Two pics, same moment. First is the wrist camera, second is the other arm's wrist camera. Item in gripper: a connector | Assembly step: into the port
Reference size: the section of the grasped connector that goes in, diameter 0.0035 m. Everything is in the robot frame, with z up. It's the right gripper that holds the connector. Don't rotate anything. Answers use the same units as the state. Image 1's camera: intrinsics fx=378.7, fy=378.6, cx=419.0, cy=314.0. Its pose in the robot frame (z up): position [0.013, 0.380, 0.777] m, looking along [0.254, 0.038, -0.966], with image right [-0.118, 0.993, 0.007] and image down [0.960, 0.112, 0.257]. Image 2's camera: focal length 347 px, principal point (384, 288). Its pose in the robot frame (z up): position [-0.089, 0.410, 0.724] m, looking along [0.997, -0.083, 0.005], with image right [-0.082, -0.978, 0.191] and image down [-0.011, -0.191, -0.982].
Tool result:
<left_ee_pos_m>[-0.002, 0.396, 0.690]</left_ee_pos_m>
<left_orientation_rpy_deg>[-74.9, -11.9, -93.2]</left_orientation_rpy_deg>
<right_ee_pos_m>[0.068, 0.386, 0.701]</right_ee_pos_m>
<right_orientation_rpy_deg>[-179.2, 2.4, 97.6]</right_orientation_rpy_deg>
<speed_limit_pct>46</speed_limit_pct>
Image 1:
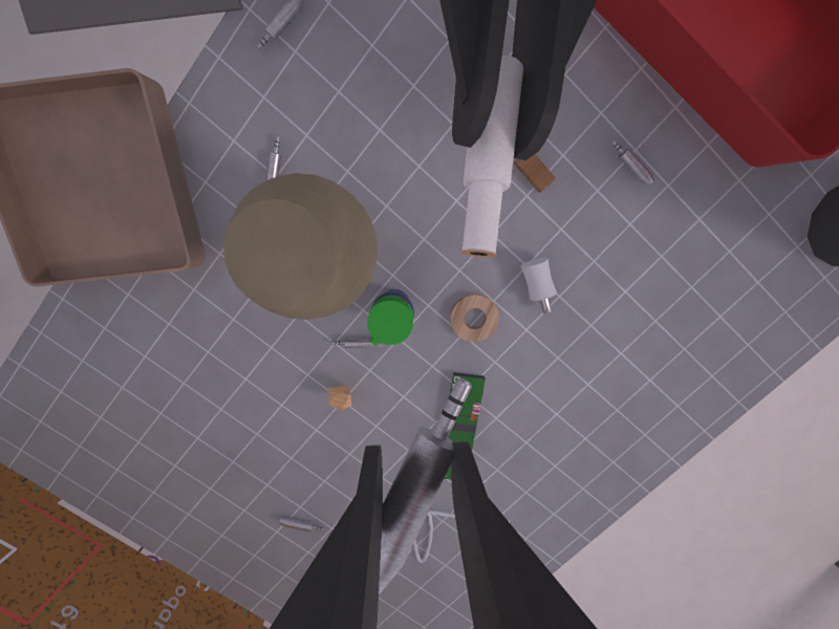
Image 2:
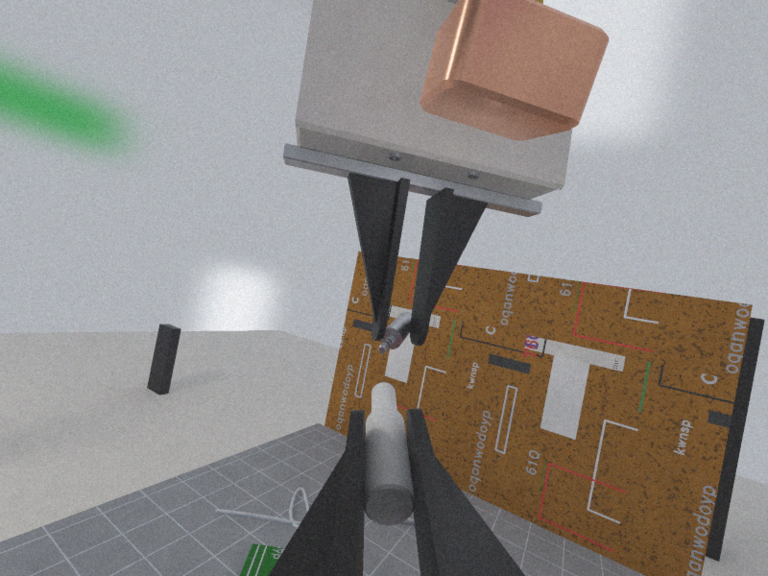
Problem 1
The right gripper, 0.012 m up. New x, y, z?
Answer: [0.068, 0.386, 0.713]
